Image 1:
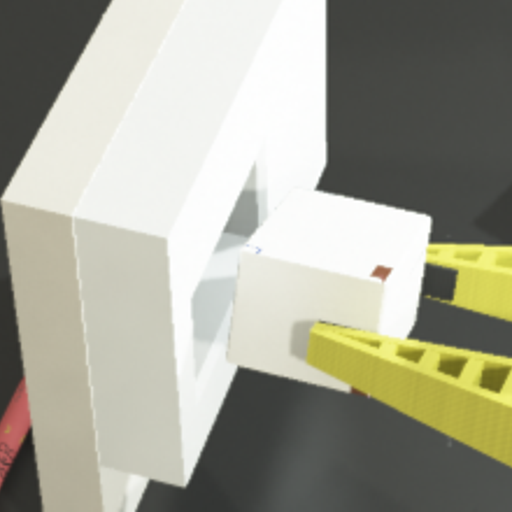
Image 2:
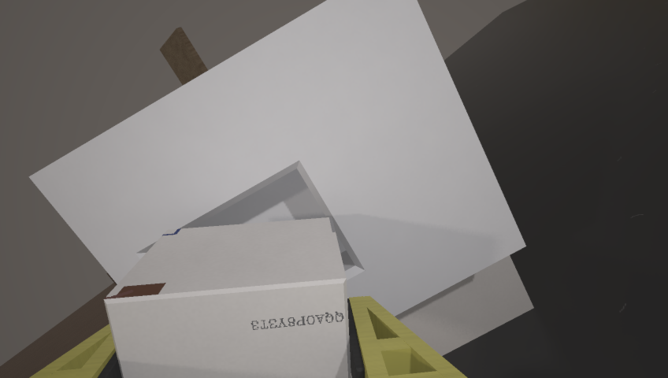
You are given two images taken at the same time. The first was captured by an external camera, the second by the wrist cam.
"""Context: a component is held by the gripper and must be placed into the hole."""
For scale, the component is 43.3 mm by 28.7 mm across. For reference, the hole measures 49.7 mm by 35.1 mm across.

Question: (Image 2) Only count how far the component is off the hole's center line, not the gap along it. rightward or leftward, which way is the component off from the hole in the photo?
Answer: rightward
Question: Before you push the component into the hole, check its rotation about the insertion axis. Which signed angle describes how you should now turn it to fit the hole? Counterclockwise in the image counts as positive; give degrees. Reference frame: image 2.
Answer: +26°
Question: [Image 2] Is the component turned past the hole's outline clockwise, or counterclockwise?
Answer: clockwise
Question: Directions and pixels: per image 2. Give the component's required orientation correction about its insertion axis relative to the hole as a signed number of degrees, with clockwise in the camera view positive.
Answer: -26°
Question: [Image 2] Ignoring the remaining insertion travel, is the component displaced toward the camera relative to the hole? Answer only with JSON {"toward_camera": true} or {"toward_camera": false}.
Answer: {"toward_camera": true}
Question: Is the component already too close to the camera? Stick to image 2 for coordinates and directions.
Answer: Yes
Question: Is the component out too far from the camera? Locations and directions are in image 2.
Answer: No
